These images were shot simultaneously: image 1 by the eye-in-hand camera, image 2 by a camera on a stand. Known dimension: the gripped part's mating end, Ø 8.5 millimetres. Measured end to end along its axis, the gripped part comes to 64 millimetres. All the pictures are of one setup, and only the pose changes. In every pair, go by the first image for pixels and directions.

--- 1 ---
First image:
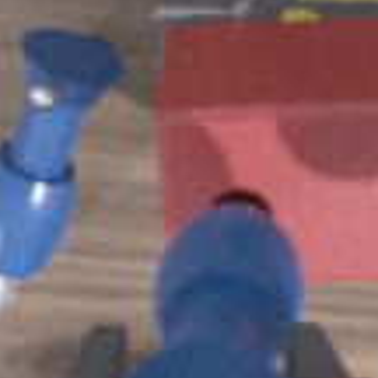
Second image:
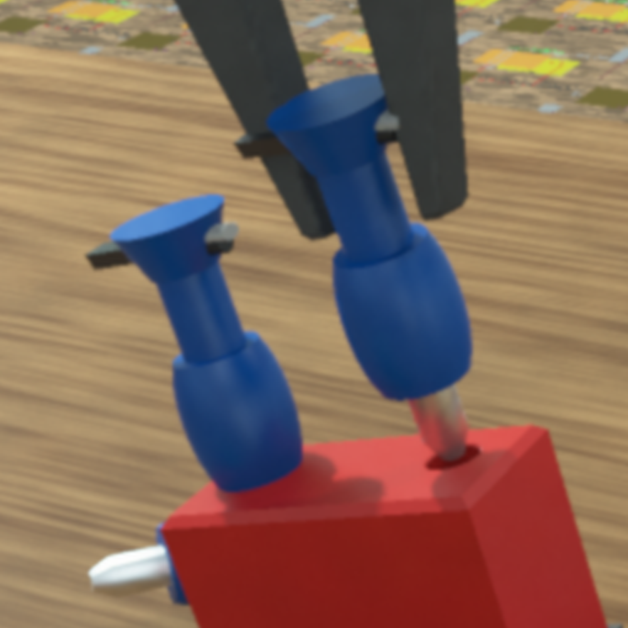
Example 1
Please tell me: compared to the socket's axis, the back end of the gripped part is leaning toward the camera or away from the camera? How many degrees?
6 deg toward
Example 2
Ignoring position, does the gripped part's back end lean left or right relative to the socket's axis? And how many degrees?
3 deg left
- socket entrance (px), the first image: x=240, y=218

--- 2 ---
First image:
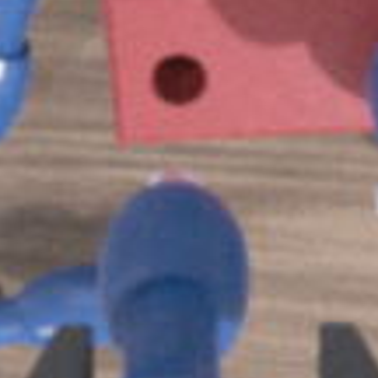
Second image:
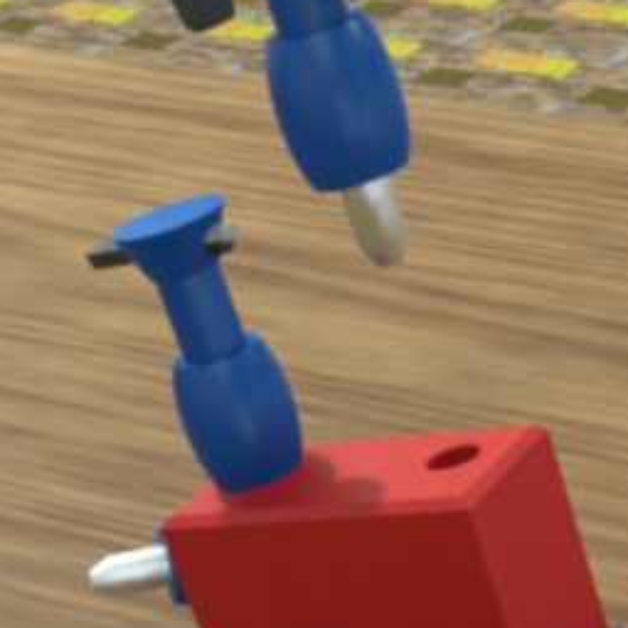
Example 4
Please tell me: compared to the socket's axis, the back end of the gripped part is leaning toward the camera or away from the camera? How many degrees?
0 deg
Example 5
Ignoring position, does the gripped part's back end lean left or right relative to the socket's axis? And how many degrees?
0 deg
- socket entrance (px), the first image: x=178, y=80
